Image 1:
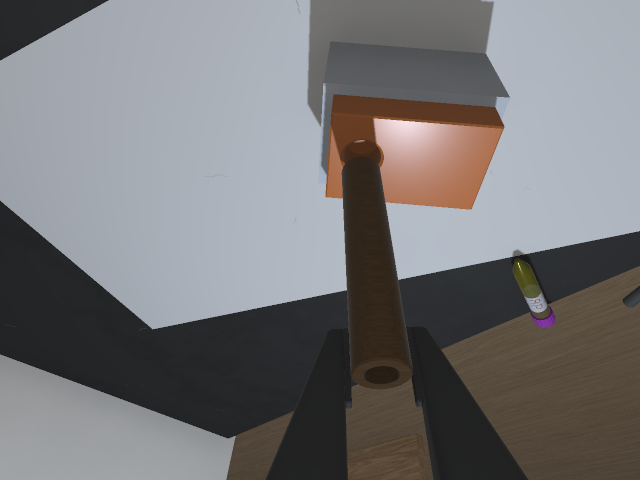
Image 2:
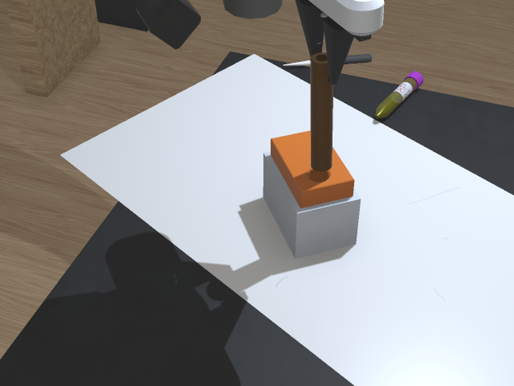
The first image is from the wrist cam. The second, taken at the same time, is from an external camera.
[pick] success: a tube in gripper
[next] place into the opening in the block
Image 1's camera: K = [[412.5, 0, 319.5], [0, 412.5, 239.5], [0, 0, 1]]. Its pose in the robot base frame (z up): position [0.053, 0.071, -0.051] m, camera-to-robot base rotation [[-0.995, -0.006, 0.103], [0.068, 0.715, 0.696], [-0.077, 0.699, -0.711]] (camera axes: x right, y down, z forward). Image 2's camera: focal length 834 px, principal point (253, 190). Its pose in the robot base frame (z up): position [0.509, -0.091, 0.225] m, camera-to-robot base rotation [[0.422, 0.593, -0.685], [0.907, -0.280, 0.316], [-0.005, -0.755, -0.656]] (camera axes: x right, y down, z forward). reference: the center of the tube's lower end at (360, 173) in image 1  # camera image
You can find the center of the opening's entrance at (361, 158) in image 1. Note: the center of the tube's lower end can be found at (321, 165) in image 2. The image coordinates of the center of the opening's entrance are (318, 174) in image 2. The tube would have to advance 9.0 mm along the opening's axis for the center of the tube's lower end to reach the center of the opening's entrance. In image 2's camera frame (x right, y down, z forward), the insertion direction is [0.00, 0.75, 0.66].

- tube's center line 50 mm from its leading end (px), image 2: (321, 113)
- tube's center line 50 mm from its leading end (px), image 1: (369, 251)
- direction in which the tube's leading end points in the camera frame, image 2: [0.04, 0.79, 0.61]

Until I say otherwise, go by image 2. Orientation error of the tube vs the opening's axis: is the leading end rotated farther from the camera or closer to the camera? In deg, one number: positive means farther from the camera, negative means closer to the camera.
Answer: -2.9
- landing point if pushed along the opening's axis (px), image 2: (320, 173)

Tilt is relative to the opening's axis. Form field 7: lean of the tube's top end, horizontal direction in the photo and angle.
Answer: Left, 2.5°

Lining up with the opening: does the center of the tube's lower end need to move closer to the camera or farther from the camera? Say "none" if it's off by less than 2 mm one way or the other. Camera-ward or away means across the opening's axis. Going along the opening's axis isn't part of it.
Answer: none
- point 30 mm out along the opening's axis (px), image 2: (320, 145)
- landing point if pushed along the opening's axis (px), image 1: (361, 161)

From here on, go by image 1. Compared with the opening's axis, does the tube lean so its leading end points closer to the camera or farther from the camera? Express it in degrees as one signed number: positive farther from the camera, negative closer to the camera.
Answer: 0.7

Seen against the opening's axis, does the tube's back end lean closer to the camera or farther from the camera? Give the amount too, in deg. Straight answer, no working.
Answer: closer, 0.7 deg
